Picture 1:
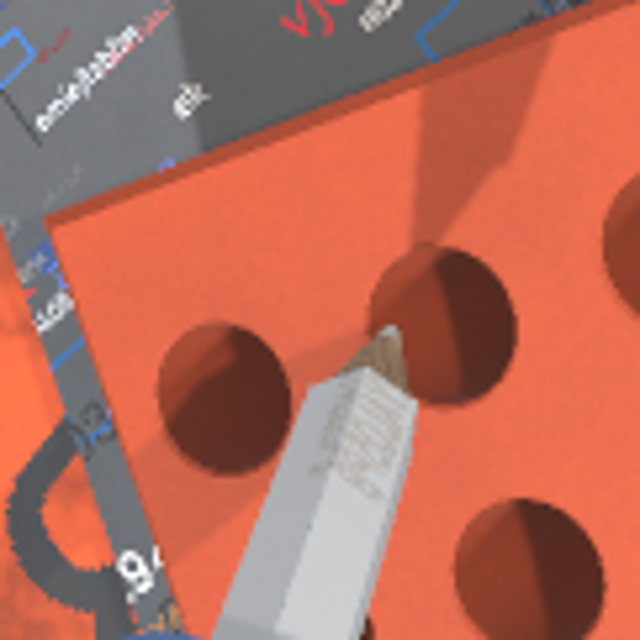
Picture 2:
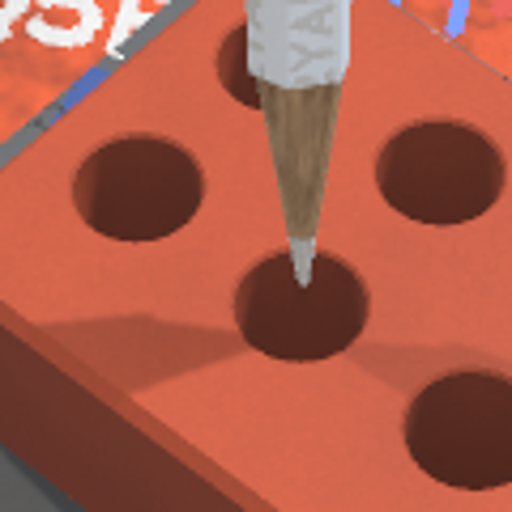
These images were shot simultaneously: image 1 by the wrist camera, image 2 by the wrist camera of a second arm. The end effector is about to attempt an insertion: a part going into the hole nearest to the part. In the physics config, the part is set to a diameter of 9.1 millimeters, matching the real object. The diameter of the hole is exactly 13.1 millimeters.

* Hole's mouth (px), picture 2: (300, 303)
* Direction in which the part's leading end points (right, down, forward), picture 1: [0.22, -0.35, 0.91]

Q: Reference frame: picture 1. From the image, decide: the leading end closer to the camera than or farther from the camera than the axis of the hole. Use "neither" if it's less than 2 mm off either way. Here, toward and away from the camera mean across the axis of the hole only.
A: neither

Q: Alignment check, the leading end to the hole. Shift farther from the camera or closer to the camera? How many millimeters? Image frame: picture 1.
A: Closer, 1.2 mm
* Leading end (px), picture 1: (391, 329)
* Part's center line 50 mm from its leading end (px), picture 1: (304, 590)
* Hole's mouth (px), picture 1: (438, 326)
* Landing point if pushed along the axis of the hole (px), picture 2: (303, 317)
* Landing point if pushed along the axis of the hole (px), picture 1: (420, 319)
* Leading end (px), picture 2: (303, 282)

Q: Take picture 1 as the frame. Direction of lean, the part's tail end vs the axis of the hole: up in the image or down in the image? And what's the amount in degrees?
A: Down, 16°
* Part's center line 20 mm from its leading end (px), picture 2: (300, 73)
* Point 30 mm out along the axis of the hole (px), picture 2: (297, 73)
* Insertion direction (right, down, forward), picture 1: [0.54, -0.17, 0.83]

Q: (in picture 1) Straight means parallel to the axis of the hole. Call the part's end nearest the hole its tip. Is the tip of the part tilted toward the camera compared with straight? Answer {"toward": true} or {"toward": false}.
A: {"toward": false}
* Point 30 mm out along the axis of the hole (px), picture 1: (261, 389)
